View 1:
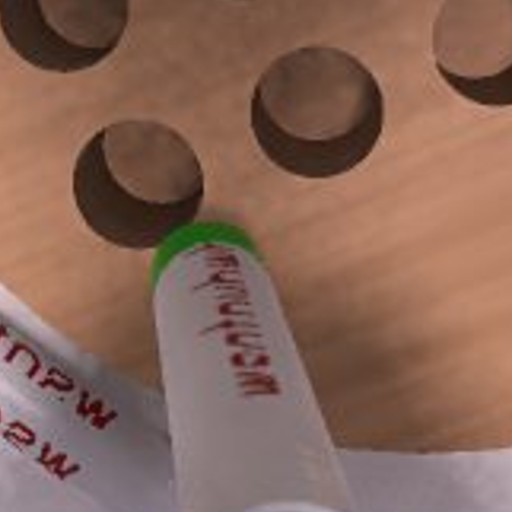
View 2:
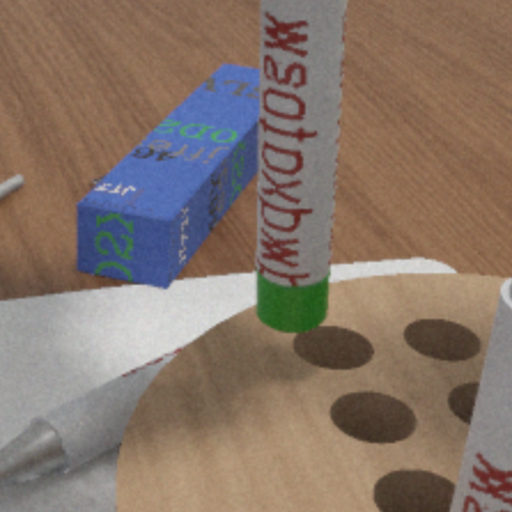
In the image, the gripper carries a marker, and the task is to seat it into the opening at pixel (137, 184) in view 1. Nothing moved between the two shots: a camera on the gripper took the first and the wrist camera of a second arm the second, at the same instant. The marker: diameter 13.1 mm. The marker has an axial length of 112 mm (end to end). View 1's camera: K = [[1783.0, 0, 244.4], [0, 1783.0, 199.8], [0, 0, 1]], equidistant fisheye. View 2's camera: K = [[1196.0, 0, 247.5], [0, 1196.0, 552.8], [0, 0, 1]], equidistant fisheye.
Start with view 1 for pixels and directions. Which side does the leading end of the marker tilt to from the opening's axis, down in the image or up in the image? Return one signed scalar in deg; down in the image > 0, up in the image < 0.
-2.7

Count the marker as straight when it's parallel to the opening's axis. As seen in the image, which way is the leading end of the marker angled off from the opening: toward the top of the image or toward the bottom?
top

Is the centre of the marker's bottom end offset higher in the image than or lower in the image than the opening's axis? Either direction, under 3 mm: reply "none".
lower

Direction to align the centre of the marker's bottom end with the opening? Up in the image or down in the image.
up

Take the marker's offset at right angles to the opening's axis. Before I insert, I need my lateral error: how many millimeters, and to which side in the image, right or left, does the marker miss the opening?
9 mm, right
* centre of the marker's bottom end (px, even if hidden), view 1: [207, 274]
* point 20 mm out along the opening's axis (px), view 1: [119, 215]
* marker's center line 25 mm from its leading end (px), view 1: [223, 339]
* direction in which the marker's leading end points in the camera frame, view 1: [-0.09, -0.22, 0.97]
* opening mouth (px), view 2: [333, 347]
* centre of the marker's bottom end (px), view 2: [291, 314]
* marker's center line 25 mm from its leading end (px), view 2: [296, 198]
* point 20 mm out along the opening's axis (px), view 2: [345, 256]
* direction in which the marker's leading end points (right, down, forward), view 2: [-0.01, 0.65, 0.76]
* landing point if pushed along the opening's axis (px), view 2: [285, 366]
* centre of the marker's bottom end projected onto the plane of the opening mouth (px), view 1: [213, 253]

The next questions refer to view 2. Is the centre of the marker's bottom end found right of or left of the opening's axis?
left

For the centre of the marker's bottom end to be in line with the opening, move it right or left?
right
